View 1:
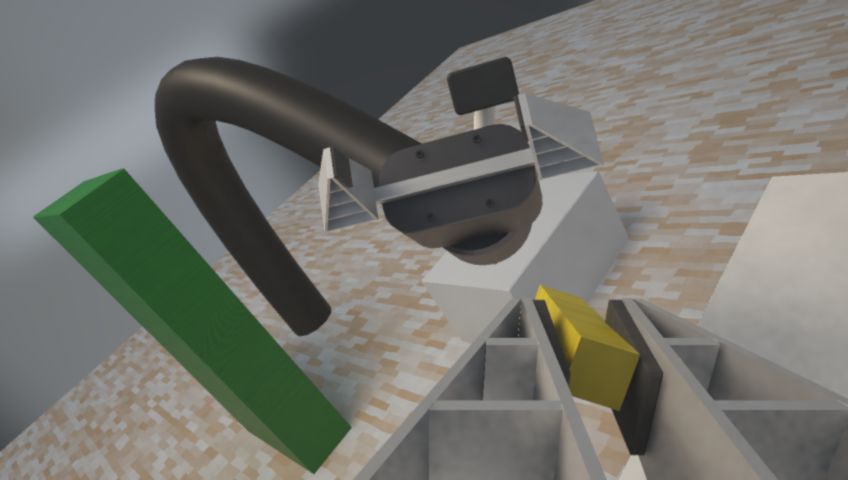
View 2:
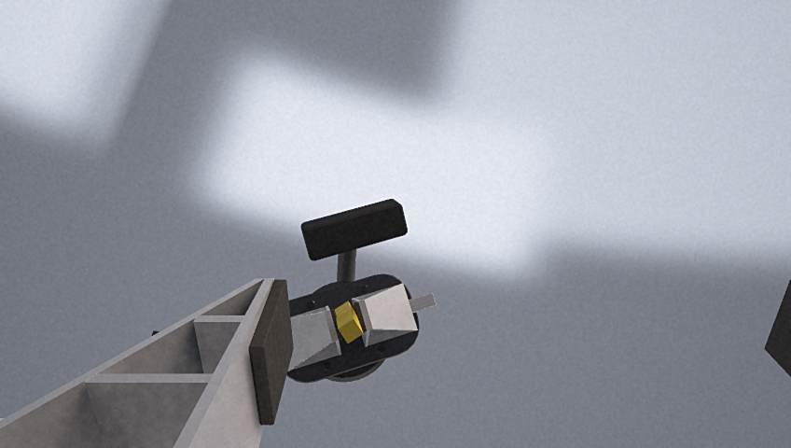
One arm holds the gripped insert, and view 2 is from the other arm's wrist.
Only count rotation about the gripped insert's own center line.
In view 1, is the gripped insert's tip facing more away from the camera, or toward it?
Away
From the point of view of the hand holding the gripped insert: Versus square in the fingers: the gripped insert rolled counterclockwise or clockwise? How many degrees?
Clockwise, 17°
